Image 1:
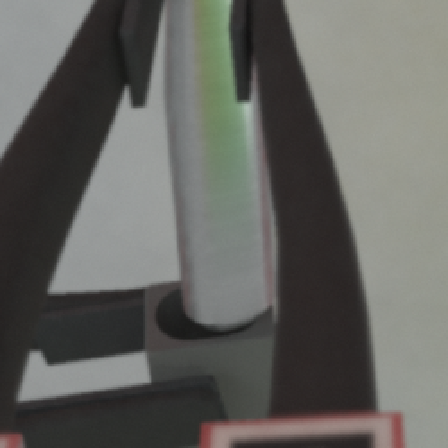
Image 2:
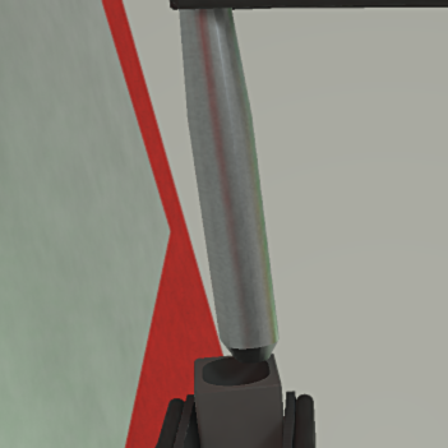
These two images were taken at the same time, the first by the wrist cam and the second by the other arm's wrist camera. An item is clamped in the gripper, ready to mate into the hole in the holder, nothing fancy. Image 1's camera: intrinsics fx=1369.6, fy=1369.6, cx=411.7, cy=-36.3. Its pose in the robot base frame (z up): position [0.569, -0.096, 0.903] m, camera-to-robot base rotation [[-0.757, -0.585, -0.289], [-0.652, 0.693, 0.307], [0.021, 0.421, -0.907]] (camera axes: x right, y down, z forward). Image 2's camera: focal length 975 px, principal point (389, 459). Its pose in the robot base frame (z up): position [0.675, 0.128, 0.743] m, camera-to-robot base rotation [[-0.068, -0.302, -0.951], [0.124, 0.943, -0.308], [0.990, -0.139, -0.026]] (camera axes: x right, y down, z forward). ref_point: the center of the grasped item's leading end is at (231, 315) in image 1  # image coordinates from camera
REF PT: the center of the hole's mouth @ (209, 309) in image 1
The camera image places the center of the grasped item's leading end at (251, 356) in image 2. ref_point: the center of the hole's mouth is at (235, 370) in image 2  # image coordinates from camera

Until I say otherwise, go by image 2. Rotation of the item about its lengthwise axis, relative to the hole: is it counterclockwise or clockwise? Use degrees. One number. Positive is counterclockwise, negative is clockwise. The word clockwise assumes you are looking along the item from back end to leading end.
13.4
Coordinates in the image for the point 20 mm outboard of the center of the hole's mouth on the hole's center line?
(226, 274)
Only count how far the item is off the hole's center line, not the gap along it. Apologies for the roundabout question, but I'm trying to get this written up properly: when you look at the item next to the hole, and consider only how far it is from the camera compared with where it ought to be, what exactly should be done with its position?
Move it closer to the camera
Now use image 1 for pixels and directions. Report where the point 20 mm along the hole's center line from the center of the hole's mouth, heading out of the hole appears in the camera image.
(198, 223)
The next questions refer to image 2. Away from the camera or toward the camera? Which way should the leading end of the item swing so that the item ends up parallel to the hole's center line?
Away
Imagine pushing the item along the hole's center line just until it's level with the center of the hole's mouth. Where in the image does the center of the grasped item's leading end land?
(252, 363)
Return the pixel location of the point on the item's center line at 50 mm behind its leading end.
(217, 104)
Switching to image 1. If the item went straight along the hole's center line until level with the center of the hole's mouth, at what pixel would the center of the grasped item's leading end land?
(231, 321)
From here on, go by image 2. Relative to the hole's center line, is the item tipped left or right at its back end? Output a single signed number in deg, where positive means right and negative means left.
-2.1
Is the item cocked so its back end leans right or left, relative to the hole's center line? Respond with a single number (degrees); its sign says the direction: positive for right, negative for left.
-2.1
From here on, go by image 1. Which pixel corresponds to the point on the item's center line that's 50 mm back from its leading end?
(213, 73)
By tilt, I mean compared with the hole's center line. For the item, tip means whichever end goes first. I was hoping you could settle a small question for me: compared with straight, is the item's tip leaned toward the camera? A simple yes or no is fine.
Yes
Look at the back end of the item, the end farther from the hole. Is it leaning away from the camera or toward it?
Away
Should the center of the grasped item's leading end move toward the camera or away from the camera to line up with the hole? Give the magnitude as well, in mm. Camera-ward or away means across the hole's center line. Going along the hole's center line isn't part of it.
Away, 3.7 mm
